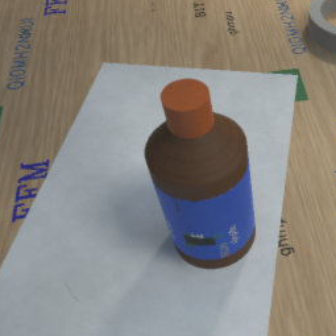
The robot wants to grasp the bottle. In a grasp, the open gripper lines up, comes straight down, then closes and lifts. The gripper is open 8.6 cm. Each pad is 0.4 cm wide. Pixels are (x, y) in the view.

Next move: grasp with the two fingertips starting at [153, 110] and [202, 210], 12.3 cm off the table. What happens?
It slips out as the fingers close.
